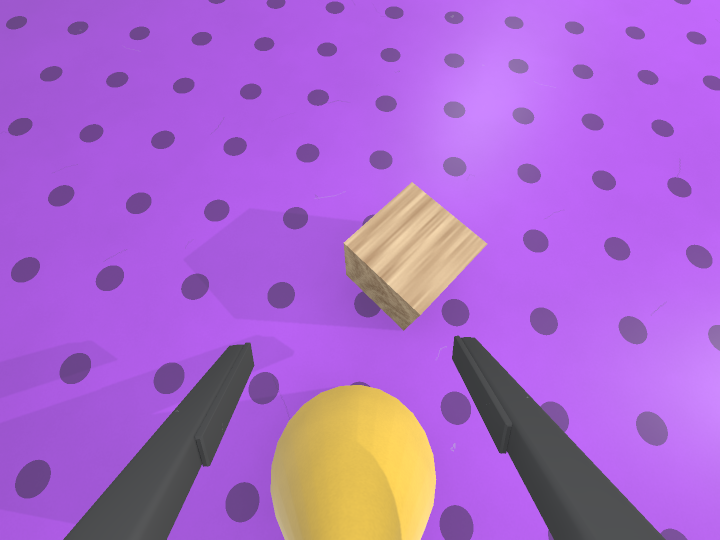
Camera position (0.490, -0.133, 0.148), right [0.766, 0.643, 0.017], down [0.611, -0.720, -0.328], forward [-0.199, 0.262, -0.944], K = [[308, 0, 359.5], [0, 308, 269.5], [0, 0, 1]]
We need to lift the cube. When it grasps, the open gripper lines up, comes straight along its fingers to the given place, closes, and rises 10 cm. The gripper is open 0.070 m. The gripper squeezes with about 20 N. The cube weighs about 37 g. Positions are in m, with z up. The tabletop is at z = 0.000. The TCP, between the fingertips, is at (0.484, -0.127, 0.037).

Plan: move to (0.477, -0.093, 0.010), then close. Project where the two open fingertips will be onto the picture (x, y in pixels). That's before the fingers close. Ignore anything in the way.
(314, 288) and (464, 284)

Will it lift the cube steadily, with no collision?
No.
